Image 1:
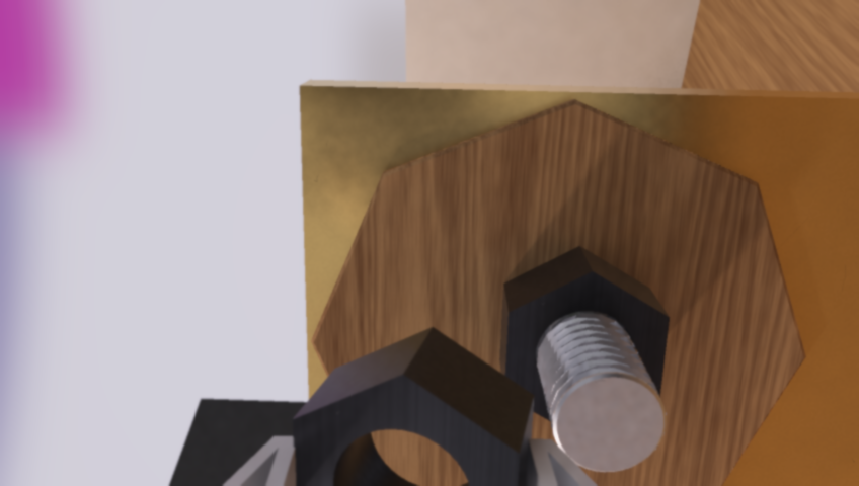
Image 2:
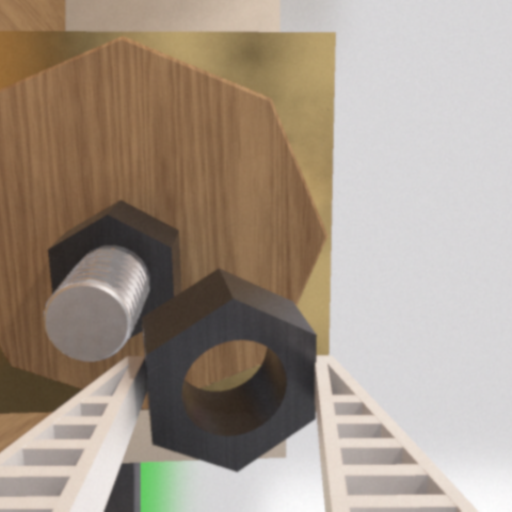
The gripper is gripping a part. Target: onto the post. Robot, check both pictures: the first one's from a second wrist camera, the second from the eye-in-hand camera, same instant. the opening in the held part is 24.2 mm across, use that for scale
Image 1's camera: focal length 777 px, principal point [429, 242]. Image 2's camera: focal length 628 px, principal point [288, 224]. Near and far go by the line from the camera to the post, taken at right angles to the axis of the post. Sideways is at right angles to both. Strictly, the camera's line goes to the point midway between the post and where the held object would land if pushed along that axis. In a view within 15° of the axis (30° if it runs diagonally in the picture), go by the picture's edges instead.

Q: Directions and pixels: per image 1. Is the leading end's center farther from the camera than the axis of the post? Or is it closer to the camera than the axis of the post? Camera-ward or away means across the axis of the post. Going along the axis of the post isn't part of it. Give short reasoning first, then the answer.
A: Image 1: leading end at [430, 433], post at [609, 425]
Image 2: leading end at [221, 348], post at [86, 323]
Let g be the gap along the axis, d the offset away from image 1's camera, and s the offset to the right in image 1
s ≈ -35.2 mm
In image 1 it looks -8.6 mm out along the axis: 0.53 g + 0.83 d + 0.17 s = -8.6
In image 2 it looks -10.3 mm out along the axis: 0.47 g - 0.63 d + 0.61 s = -10.3
Solving: g = 10.5 mm, d = -9.9 mm
Answer: Closer

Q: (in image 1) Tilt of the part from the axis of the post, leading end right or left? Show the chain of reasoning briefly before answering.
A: Leading end at [430, 433]
10 mm back along its center line: [417, 461]
If it were straight, that would be at [428, 462]
The difference has a component of 11.3 px left
At about 5.53 px/mm, that's 11.3 / 5.53 = 2.0 mm
Its rear end leans asin(2.0 / 10) = 12° that way, so its leading end points right
Answer: Right

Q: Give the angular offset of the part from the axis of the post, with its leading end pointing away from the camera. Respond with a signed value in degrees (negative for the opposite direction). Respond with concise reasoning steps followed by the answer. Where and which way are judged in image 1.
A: Leading end at [430, 433]
10 mm back along its center line: [417, 461]
If it were straight, that would be at [428, 462]
The difference has a component of 2.4 px closer to the camera
At about 4.89 px/mm, that's 2.4 / 4.89 = 0.5 mm
Its rear end leans asin(0.5 / 10) = 3° that way, so its leading end points farther from the camera
Answer: 3
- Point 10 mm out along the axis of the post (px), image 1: [619, 452]
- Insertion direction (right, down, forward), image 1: [0.03, -0.30, 0.95]
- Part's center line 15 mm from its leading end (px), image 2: [231, 377]
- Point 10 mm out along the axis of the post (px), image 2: [76, 340]
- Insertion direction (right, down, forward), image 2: [-0.05, -0.26, 0.96]
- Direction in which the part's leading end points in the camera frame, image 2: [-0.26, -0.27, 0.93]
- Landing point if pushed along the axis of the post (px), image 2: [223, 331]
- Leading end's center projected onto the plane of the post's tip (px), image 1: [432, 405]

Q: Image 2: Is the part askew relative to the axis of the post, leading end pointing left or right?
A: Left

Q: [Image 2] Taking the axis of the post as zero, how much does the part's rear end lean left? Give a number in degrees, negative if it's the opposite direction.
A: -12
